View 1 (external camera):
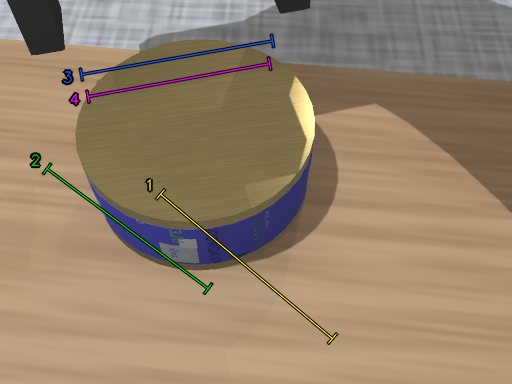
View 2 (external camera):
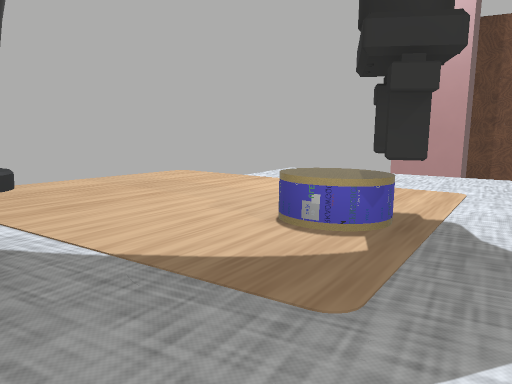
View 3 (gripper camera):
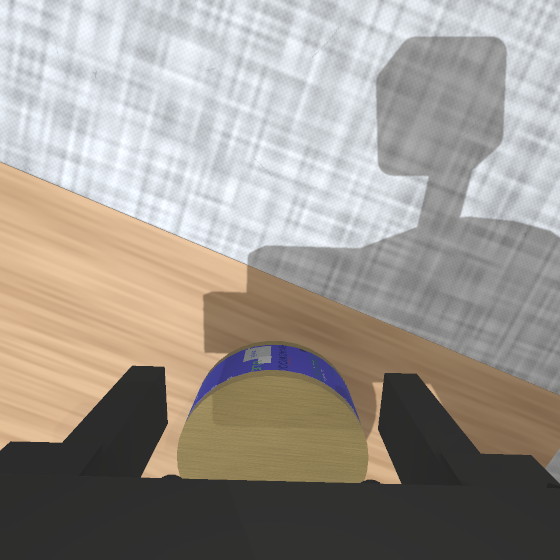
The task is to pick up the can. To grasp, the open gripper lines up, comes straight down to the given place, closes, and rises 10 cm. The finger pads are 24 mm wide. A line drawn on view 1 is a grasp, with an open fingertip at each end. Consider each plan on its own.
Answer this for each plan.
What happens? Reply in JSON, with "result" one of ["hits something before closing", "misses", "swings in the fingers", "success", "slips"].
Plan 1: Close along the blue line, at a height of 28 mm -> {"result": "slips"}
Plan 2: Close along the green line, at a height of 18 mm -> {"result": "slips"}
